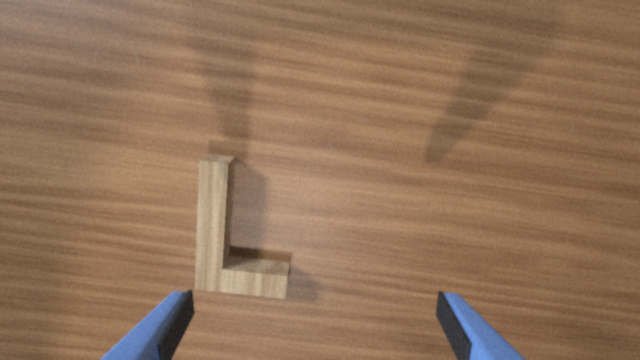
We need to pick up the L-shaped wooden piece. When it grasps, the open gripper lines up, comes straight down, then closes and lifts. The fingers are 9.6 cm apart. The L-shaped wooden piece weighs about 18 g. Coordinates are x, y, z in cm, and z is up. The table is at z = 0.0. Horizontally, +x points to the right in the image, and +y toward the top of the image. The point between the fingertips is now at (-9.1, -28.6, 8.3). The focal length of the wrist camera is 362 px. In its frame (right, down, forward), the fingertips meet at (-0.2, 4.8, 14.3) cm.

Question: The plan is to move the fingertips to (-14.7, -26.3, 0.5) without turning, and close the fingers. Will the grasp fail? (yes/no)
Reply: no
